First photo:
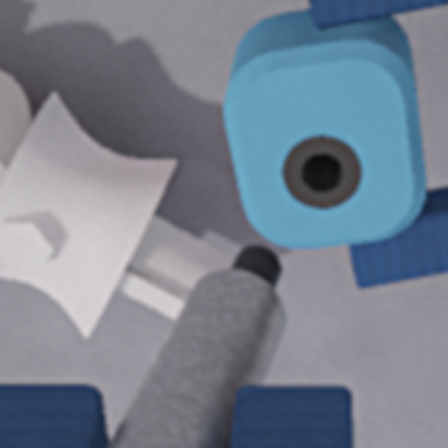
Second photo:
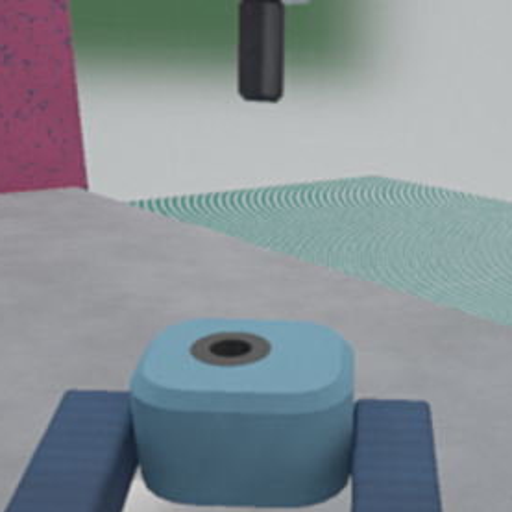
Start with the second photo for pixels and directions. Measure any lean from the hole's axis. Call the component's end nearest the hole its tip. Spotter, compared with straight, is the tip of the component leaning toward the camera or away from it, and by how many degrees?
Toward the camera, 9°
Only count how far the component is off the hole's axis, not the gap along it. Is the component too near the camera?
No
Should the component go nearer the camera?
Yes
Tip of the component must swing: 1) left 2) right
2
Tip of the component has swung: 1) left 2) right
1
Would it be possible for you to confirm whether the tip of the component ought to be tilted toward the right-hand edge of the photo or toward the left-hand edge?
It ought to be tilted toward the right-hand edge.
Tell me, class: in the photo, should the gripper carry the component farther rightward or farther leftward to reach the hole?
It should carry it farther leftward.
